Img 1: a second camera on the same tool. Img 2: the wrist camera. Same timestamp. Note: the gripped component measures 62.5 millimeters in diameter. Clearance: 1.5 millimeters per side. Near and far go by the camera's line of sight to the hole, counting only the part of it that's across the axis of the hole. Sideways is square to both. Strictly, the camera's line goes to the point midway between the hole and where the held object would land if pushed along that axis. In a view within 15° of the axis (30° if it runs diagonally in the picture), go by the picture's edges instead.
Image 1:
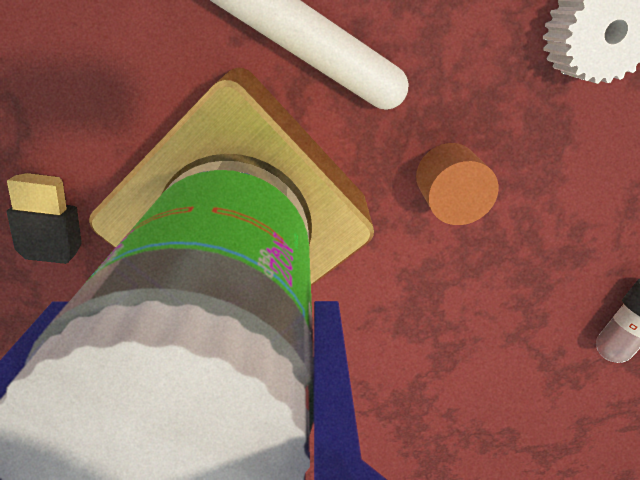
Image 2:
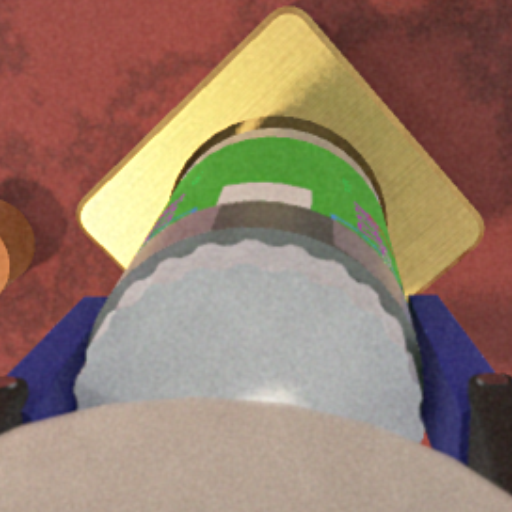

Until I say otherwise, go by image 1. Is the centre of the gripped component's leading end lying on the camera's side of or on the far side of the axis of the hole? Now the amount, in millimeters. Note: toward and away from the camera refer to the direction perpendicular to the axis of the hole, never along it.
Camera's side, 1 mm
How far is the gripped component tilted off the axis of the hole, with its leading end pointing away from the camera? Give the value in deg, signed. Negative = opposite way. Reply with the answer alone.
+4.0
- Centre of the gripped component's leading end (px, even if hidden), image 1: (233, 233)
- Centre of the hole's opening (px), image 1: (235, 228)
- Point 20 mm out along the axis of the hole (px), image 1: (227, 251)
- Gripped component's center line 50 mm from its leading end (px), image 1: (210, 299)
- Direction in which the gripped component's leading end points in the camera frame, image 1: [-0.04, -0.43, 0.90]
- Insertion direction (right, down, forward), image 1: [-0.02, -0.48, 0.87]
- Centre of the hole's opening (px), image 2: (276, 228)
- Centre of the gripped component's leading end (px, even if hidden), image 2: (276, 235)
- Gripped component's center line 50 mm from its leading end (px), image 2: (266, 299)
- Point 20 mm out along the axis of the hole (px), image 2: (275, 245)
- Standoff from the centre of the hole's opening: 6 mm
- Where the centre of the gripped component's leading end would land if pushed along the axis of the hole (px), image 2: (276, 230)
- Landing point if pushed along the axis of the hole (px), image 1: (235, 226)
